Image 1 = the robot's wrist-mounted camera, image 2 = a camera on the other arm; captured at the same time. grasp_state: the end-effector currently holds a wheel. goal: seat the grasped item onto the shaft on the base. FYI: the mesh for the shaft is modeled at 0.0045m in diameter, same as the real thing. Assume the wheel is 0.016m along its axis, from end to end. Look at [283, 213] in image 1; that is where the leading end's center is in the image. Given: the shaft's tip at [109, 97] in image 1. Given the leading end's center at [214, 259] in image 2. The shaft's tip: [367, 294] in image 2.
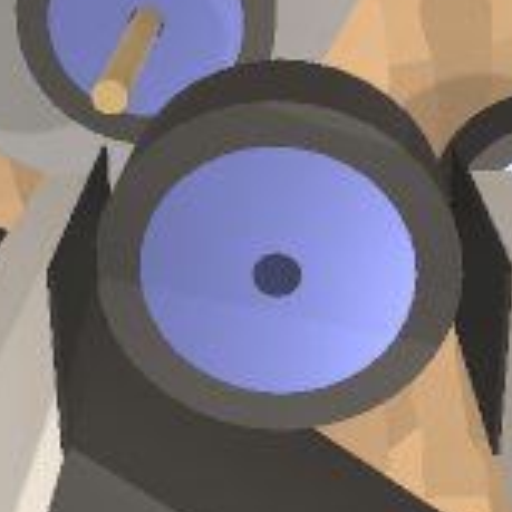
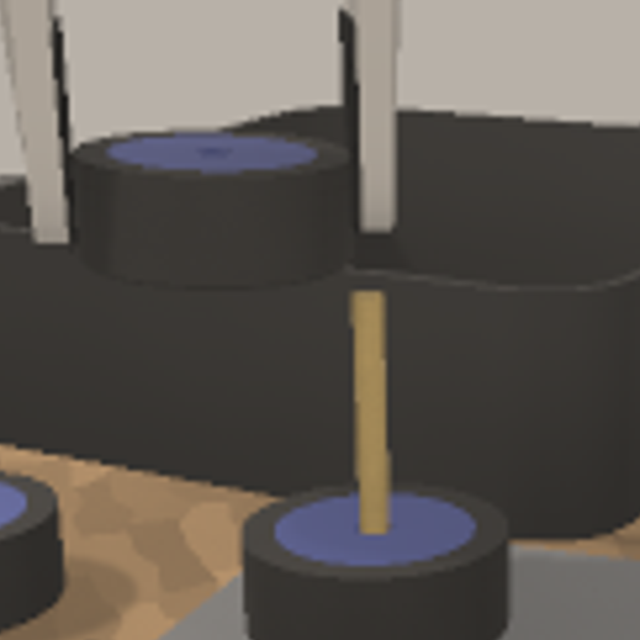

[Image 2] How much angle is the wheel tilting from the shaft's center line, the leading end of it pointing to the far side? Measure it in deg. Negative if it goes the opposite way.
0
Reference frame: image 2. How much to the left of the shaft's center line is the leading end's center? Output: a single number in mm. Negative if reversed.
22.1
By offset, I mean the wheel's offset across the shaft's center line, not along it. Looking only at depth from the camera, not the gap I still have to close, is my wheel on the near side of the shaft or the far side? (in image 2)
It's on the far side.
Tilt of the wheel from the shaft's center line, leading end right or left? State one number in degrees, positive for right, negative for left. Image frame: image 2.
-3
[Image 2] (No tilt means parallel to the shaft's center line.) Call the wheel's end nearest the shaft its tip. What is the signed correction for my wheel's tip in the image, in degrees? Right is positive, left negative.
3°
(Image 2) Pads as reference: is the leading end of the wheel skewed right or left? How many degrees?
3° left
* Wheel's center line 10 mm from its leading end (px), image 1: [279, 250]
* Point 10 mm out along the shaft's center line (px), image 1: [95, 125]
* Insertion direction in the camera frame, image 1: [0.00, -0.32, 0.95]
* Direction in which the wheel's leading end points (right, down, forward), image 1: [0.05, -0.33, 0.94]
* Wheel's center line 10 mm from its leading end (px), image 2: [213, 192]
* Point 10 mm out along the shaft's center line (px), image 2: [365, 226]
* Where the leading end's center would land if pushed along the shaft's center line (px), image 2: [215, 278]
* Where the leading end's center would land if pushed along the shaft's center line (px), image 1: [283, 203]
